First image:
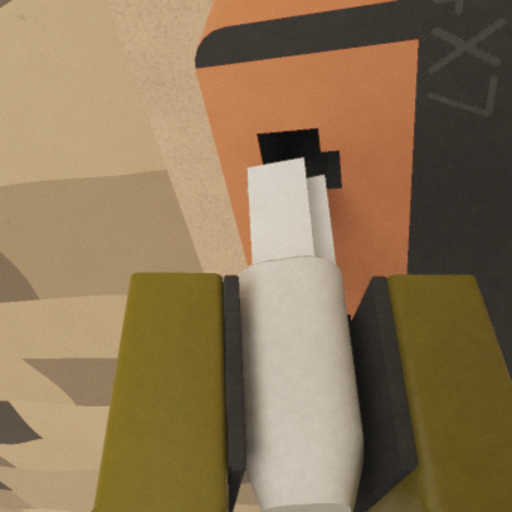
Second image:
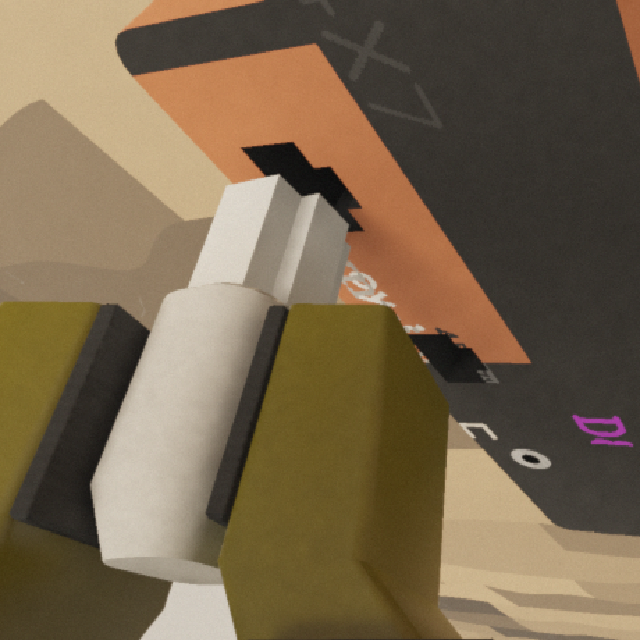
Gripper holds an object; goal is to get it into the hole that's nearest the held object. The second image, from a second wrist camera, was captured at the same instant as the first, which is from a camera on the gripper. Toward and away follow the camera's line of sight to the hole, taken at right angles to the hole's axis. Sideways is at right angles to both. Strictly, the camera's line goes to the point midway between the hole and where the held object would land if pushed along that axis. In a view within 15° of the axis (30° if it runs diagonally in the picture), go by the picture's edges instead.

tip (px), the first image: (280,195)
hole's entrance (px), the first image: (293,173)
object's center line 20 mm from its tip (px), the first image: (292,333)
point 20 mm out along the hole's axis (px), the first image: (272,297)
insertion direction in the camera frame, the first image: [0.19, -0.85, 0.50]
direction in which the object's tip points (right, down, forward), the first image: [-0.01, -0.90, 0.44]
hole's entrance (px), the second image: (305,191)
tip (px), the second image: (292,216)
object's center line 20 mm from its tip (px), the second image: (245,368)
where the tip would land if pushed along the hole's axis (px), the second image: (303,200)
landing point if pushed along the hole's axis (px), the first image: (283,181)
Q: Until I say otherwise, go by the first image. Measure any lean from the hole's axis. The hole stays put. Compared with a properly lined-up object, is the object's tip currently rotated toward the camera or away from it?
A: The tip is rotated 4.3° toward the camera.
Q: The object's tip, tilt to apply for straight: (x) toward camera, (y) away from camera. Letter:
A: y
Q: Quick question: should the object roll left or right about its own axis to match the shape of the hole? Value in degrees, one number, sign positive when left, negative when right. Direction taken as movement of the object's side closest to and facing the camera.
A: 1.4
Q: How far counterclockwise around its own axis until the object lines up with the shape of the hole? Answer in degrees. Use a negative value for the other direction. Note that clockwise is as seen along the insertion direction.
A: 1.4
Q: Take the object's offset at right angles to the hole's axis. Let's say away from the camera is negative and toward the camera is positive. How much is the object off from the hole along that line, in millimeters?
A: -1.5 mm
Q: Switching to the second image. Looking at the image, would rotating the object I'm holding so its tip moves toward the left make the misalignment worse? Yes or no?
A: Yes
